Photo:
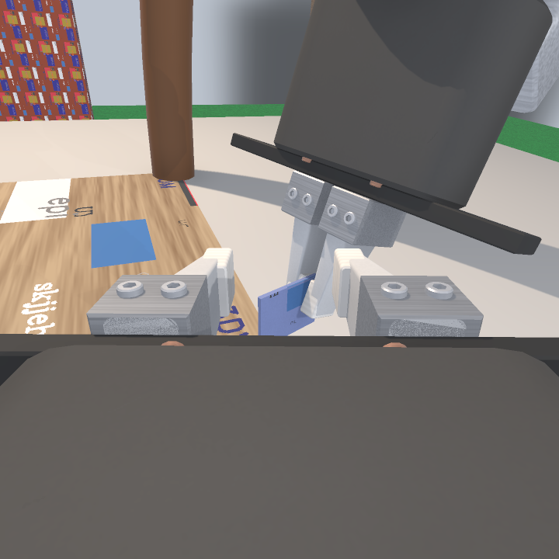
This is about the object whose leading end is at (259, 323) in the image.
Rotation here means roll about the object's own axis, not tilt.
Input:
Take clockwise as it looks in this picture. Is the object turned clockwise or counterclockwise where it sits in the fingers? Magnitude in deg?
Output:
Counterclockwise, 5°
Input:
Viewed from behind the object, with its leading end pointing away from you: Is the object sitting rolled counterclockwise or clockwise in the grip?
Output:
Clockwise
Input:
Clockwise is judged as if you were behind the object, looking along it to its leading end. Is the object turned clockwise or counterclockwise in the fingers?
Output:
Clockwise
